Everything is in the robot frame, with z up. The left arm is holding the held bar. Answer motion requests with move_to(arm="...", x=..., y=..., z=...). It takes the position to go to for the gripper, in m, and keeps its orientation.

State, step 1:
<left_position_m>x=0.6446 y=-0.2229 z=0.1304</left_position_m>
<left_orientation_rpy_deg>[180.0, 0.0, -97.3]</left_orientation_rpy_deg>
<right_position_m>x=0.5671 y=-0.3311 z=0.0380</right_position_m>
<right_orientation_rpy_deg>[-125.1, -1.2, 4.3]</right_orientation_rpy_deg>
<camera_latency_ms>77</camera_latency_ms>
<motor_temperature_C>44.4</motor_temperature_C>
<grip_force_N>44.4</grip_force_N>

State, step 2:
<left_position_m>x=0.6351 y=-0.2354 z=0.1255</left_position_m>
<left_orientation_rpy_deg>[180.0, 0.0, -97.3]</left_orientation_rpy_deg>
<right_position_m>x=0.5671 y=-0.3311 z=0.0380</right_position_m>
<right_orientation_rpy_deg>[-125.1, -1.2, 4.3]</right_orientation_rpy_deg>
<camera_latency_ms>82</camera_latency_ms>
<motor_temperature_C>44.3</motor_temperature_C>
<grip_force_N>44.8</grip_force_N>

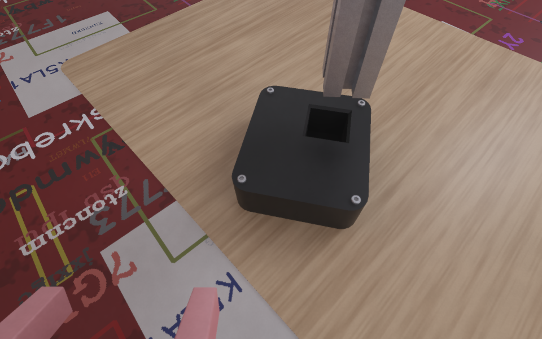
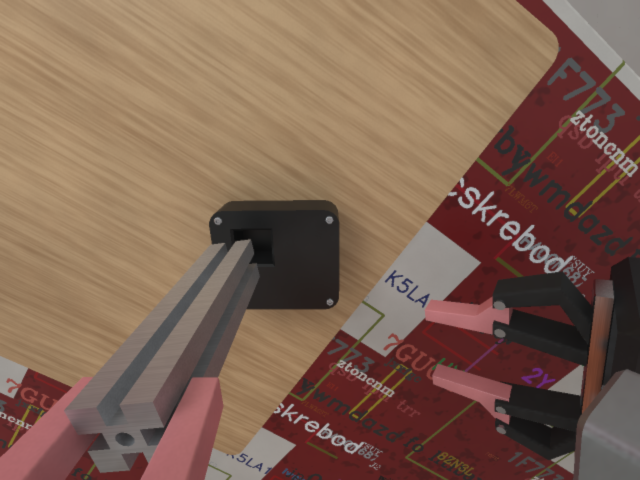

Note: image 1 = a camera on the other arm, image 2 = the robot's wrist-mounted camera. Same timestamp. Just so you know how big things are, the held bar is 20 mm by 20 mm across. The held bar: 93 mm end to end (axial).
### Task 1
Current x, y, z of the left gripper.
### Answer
x=0.6351 y=-0.2354 z=0.1255
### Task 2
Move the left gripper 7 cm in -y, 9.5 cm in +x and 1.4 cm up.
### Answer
move_to(arm="left", x=0.7301, y=-0.3054, z=0.1395)
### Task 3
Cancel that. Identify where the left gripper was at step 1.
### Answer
x=0.6446 y=-0.2229 z=0.1304
